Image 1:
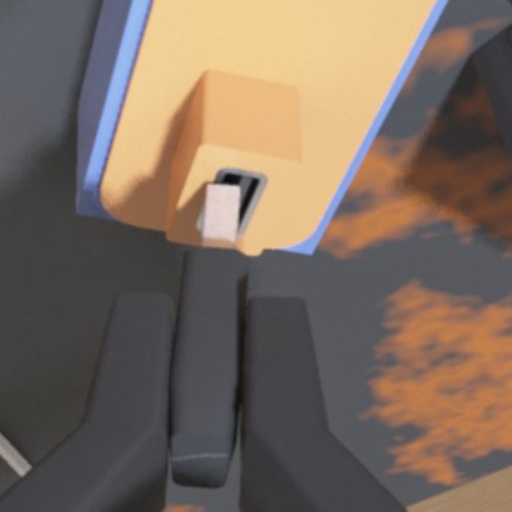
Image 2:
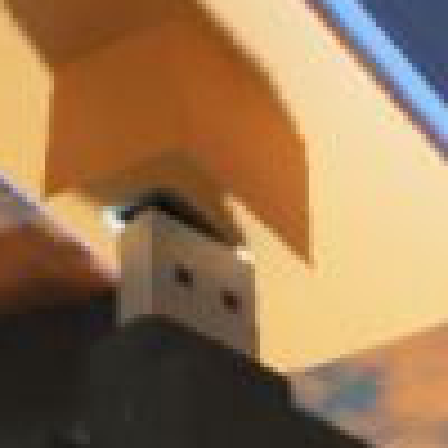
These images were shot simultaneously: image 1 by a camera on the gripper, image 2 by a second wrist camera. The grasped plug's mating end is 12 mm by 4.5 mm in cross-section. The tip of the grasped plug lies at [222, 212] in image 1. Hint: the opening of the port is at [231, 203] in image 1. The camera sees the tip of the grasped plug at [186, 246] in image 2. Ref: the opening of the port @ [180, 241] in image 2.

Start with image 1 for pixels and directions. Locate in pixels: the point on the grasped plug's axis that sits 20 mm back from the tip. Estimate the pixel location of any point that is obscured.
[210, 338]
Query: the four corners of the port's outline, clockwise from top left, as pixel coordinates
[225, 171], [261, 178], [237, 232], [203, 226]
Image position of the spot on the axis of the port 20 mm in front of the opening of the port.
[228, 328]
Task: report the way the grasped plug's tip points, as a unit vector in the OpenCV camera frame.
[0.05, -0.65, 0.76]
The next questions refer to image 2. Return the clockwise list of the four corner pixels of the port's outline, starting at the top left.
[113, 214], [163, 194], [245, 267], [196, 285]
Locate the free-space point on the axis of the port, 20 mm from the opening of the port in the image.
[177, 446]
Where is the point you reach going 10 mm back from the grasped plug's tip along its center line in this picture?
[190, 344]
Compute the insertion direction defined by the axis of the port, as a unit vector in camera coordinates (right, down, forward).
[-0.02, -0.70, 0.71]
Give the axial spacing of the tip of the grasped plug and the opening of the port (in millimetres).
1 mm
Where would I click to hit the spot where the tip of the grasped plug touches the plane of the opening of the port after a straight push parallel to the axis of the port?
[187, 233]
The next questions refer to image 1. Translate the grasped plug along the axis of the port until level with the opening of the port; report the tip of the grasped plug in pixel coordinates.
[222, 204]
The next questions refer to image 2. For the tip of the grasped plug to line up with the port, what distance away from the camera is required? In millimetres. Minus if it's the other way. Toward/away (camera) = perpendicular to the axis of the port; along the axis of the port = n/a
+1
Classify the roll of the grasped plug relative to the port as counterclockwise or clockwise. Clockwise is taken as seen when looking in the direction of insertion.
counterclockwise
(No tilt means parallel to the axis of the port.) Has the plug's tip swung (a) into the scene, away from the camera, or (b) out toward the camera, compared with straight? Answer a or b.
a
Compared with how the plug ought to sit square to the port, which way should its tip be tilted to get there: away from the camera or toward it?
Toward it
